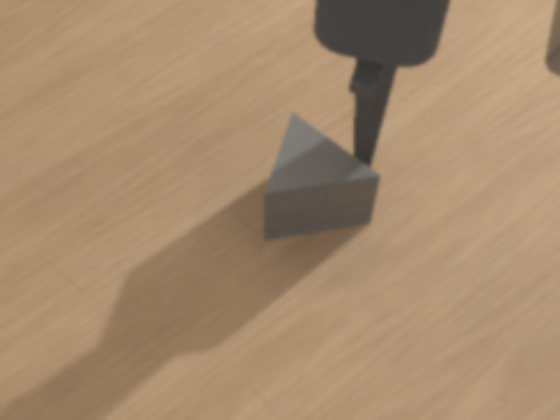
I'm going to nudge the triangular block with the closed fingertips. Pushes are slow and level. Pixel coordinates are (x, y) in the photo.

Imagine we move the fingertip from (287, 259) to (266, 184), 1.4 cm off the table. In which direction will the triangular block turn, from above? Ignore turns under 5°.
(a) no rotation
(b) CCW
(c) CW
c
